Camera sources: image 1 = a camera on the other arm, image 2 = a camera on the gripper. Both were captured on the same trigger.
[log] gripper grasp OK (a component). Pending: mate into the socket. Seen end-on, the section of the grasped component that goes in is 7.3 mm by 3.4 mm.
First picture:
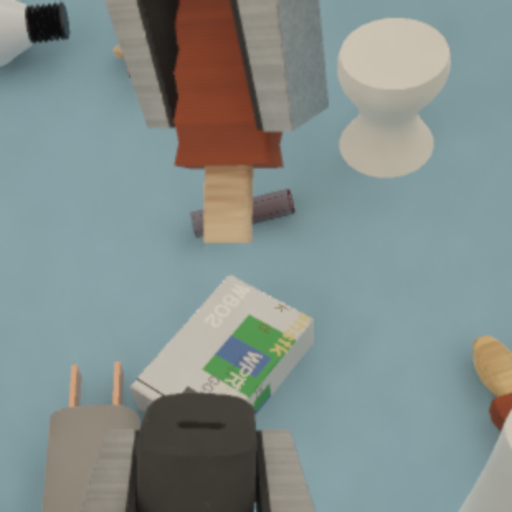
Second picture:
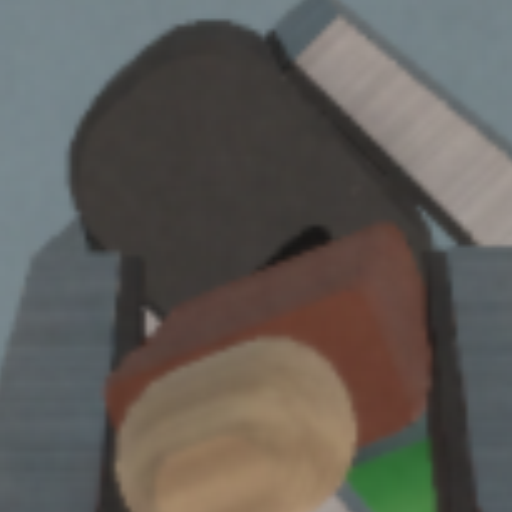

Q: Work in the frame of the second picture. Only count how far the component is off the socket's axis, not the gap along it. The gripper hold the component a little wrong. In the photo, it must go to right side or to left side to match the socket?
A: Left side
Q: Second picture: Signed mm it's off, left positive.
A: -1.8 mm
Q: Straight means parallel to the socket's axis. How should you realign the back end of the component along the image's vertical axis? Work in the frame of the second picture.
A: Tilt it down
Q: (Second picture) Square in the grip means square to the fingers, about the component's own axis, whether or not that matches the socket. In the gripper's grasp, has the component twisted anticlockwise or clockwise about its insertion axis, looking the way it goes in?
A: Anticlockwise
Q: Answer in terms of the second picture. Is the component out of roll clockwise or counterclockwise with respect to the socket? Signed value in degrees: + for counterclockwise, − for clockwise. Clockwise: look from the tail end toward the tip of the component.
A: -19
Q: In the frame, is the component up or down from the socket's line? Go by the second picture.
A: It's up from the line in the frame.
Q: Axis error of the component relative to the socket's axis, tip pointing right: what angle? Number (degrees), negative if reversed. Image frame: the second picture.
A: 4
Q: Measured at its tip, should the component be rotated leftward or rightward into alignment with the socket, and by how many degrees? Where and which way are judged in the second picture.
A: Leftward, 4°
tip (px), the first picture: [227, 242]
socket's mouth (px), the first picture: [200, 424]
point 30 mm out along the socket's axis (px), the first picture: [203, 238]
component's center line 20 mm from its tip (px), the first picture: [229, 108]
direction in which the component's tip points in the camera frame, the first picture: [-0.01, 0.98, 0.18]
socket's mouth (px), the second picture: [294, 270]
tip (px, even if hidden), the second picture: [317, 302]
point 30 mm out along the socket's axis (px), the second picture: [290, 358]
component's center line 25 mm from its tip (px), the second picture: [285, 358]
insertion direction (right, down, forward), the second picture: [0.01, -0.16, 0.99]
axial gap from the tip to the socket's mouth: 29.2 mm
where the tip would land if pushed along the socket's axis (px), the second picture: [317, 224]
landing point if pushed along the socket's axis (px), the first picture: [223, 422]
